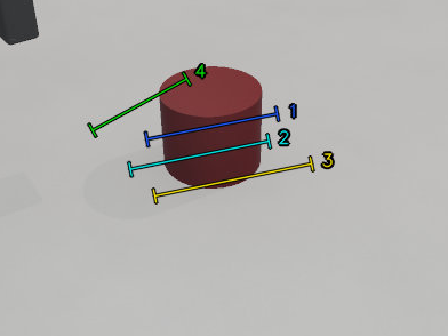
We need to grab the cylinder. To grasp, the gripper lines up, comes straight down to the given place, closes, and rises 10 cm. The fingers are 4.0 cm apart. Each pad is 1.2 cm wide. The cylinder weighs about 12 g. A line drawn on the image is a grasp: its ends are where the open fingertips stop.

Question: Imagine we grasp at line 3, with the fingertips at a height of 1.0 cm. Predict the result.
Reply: The fingers miss it, and close on air.
